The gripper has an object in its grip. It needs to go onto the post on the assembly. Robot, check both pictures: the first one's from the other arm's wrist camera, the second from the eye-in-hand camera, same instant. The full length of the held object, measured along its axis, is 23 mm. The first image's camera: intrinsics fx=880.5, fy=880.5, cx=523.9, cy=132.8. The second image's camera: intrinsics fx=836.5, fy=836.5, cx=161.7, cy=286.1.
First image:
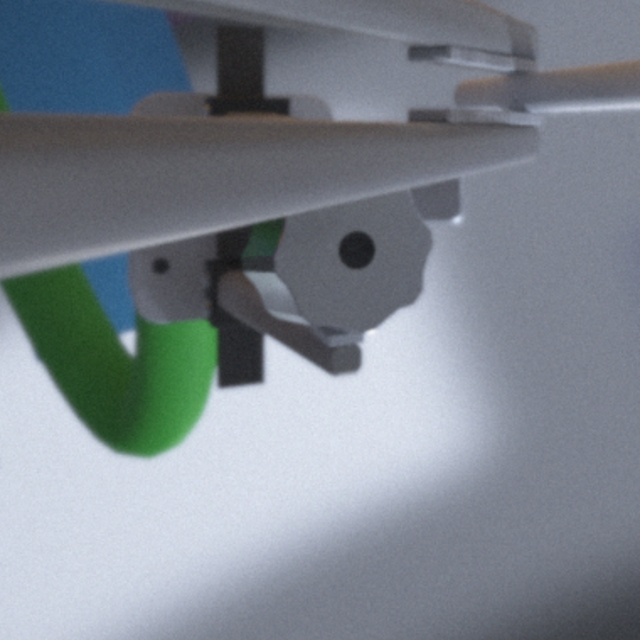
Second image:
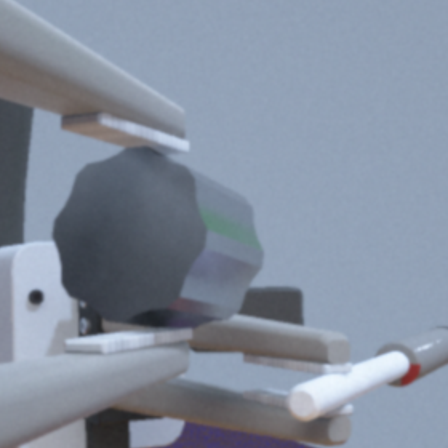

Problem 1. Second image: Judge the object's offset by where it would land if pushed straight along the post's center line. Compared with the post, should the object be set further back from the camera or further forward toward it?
Further forward
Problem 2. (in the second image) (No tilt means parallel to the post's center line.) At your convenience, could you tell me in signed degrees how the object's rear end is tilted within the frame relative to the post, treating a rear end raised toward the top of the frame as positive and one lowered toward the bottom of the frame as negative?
+7.1°
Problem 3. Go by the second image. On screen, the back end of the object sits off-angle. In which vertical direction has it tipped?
Up
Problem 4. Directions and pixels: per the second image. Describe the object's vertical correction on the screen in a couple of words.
Move it down
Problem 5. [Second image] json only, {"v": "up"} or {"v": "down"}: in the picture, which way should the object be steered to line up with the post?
{"v": "down"}
